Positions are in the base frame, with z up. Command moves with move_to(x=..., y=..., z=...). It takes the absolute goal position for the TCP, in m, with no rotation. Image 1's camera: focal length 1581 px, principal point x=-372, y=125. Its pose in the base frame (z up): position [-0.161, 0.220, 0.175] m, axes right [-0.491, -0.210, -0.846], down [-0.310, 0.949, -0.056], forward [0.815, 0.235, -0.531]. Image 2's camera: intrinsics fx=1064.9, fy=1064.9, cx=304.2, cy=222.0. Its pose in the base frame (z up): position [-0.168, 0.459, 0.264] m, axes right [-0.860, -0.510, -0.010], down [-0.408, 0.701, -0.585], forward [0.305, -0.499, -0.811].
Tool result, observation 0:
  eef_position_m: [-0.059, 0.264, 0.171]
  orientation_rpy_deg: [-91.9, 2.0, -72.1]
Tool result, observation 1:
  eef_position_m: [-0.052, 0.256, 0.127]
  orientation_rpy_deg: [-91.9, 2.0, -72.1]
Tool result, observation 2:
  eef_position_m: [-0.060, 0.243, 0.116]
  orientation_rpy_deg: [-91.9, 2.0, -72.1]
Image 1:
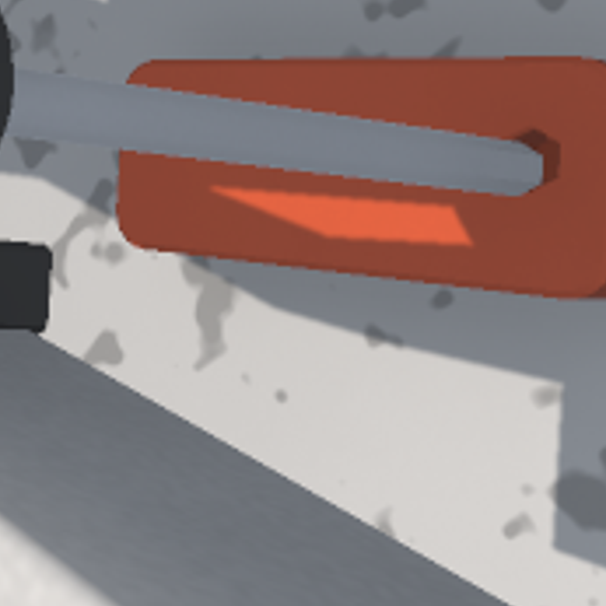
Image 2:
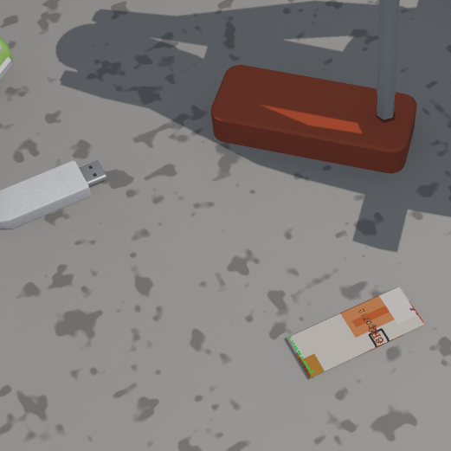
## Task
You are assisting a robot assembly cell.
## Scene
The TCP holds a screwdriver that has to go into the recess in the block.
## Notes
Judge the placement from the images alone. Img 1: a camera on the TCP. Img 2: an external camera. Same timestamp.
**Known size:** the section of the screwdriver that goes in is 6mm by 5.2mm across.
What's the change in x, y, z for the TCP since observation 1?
[-0.008, -0.013, -0.011]
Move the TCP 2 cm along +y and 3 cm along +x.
move_to(x=-0.030, y=0.263, z=0.116)
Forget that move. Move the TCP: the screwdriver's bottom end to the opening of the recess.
move_to(x=-0.060, y=0.242, z=0.114)
